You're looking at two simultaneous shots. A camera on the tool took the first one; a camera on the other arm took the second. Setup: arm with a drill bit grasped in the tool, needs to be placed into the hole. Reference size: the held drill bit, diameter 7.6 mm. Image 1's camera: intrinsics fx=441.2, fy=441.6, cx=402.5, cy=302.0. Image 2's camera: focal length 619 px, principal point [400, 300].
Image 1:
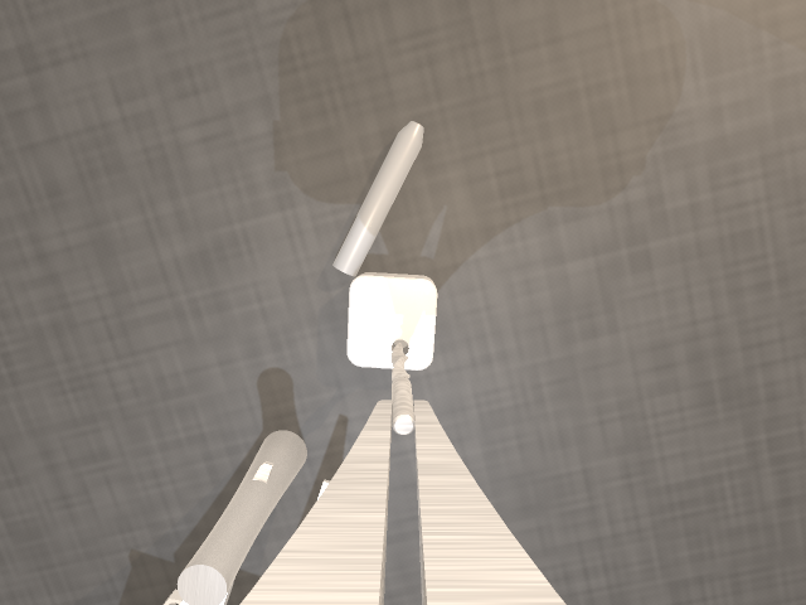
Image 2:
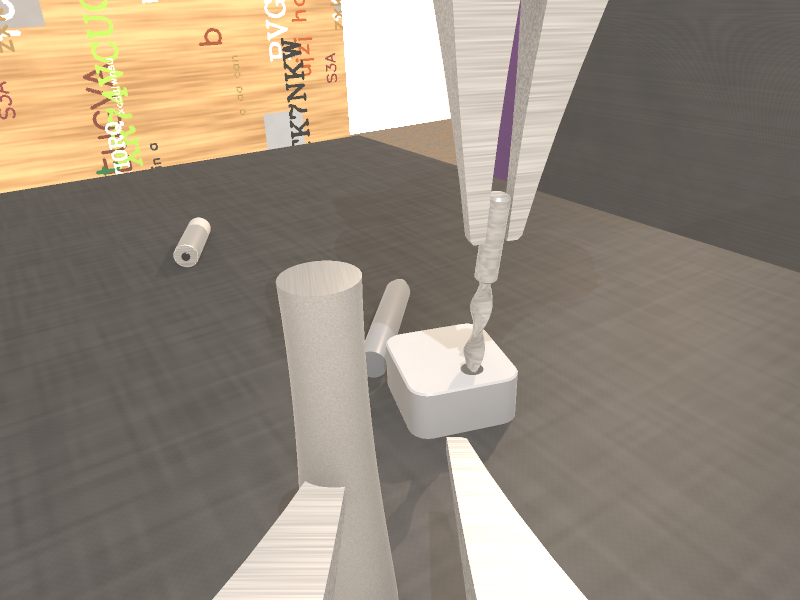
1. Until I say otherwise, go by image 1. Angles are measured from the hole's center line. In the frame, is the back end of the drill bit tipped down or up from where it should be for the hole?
down

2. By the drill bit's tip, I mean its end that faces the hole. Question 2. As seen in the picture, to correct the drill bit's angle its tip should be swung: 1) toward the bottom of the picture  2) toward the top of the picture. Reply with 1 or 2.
1

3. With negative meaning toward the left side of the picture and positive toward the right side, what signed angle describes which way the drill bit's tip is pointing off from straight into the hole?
-3°

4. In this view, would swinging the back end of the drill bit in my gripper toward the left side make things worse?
No

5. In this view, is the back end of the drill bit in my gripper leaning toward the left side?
No
